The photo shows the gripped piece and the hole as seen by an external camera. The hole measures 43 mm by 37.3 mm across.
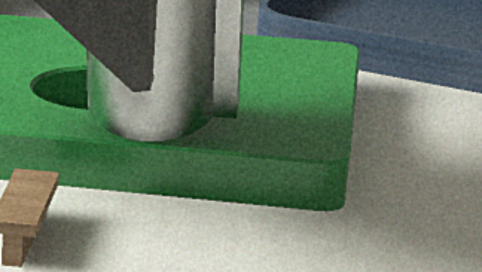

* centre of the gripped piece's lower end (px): (152, 101)
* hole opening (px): (97, 87)
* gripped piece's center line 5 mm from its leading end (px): (152, 87)
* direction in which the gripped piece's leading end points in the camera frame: [0.06, 0.75, 0.66]
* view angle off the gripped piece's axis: 53°
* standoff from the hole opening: 5.4 mm
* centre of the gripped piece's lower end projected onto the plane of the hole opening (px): (151, 120)
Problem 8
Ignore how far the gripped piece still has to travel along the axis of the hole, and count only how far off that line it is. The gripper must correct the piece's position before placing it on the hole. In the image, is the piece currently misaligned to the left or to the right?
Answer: To the right
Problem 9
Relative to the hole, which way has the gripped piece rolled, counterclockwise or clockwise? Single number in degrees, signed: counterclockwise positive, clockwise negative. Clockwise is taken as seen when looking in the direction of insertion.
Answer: 0
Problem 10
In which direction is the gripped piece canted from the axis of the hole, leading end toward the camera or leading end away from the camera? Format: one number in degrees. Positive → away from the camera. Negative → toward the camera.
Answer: 17
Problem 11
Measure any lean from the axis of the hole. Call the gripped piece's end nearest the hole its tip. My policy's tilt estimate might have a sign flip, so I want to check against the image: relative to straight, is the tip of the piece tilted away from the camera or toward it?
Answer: The tip is tilted away from the camera.
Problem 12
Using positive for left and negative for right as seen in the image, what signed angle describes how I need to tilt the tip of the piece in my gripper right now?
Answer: 3°
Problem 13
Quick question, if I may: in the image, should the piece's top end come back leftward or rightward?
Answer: It should come back 3° rightward.
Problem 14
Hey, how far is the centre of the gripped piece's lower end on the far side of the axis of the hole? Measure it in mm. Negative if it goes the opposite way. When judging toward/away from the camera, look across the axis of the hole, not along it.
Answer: -25.8
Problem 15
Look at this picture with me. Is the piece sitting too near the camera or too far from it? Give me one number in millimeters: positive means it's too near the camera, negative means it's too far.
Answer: +25.8 mm
